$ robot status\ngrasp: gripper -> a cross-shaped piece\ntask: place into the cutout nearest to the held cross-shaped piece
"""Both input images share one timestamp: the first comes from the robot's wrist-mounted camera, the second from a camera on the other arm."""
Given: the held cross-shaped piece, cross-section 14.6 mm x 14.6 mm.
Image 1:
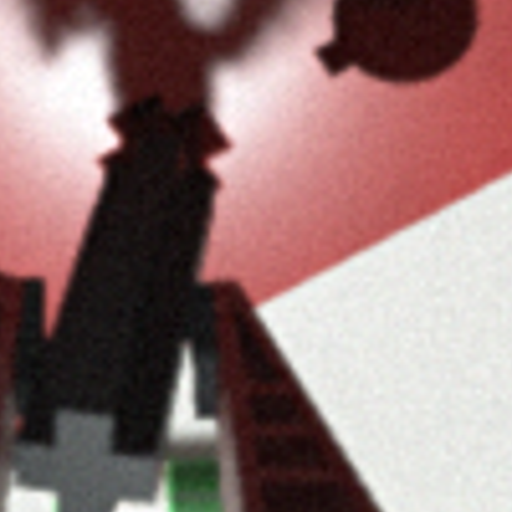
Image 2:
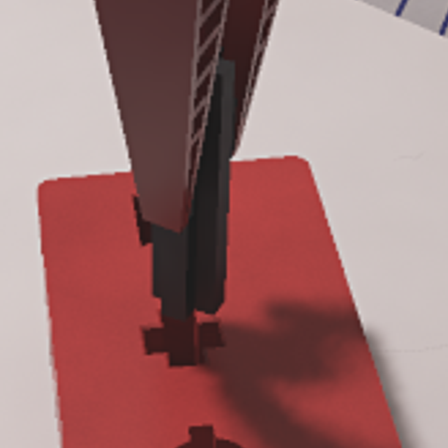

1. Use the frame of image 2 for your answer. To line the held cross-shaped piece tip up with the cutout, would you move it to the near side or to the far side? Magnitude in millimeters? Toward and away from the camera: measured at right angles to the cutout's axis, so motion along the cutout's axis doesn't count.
0.5 mm to the far side
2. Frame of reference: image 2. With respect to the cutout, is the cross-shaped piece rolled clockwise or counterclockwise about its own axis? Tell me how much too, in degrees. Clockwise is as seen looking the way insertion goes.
34.1° clockwise
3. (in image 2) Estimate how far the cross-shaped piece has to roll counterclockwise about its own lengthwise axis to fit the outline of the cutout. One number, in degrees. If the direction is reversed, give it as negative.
34.1
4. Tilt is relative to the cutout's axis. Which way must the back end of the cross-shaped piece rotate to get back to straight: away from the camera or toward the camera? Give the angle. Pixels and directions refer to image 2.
Toward the camera, 6.5°
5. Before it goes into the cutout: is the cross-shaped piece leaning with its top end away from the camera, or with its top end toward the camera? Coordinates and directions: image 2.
away
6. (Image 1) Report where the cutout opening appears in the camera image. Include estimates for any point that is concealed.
x=164, y=152
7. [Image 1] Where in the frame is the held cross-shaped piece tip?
x=161, y=184
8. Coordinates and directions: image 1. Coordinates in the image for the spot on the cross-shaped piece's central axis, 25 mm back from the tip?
x=133, y=290
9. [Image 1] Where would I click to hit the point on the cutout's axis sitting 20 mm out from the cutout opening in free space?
x=160, y=226
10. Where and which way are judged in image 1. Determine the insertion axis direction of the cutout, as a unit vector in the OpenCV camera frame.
[0.06, -0.32, 0.94]
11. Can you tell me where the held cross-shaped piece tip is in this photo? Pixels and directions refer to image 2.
x=188, y=298
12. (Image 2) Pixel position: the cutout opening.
x=182, y=335
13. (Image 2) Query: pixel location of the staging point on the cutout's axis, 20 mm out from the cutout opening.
x=181, y=268
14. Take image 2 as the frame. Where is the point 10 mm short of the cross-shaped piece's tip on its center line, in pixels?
x=189, y=260
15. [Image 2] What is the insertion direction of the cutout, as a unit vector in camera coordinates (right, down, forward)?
[0.02, 0.79, 0.61]
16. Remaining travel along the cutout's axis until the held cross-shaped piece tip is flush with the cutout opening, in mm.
11.6 mm
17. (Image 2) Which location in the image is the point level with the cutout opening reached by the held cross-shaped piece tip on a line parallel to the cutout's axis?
x=188, y=337
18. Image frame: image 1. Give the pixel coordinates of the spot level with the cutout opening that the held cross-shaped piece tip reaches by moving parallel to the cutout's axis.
x=163, y=144
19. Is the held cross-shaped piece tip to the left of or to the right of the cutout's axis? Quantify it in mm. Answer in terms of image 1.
0.1 mm left
